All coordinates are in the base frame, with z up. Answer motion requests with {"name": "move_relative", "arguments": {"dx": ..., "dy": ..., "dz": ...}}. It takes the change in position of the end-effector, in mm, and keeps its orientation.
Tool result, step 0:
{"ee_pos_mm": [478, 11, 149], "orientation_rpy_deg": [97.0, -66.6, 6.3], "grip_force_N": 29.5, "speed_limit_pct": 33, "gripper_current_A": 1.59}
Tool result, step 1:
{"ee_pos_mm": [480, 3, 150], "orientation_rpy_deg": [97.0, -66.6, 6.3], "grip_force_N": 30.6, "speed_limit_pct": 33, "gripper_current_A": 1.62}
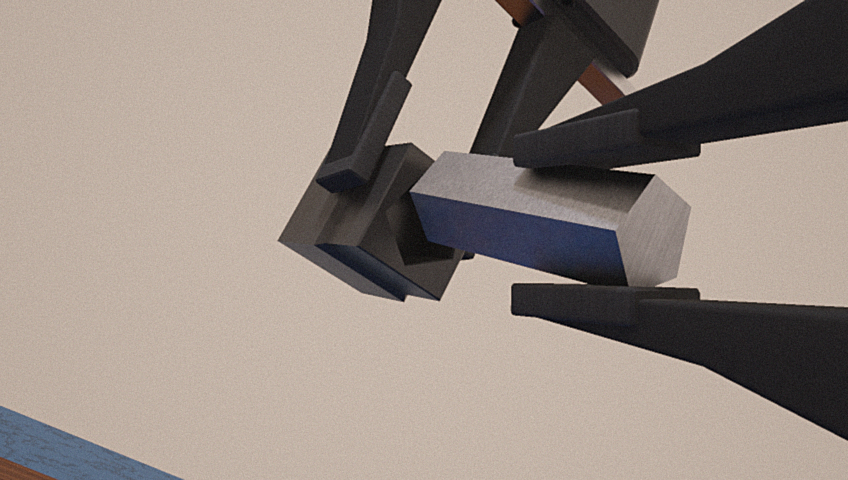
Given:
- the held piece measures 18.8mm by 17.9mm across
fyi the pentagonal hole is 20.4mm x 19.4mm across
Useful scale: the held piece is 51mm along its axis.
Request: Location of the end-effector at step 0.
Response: [478, 11, 149]
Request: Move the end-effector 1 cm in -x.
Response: {"name": "move_relative", "arguments": {"dx": -10, "dy": 0, "dz": 0}}
